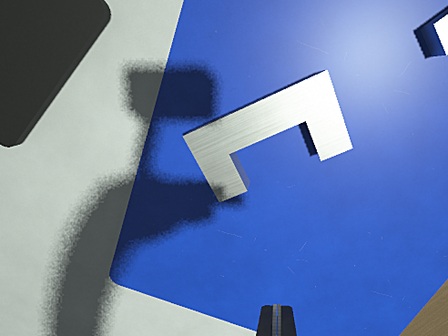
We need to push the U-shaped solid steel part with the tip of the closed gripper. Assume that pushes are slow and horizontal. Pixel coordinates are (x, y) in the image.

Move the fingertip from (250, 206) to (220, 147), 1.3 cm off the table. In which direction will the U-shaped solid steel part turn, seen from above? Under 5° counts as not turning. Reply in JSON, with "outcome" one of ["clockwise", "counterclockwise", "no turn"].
{"outcome": "clockwise"}

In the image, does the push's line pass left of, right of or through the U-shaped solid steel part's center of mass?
Left of it
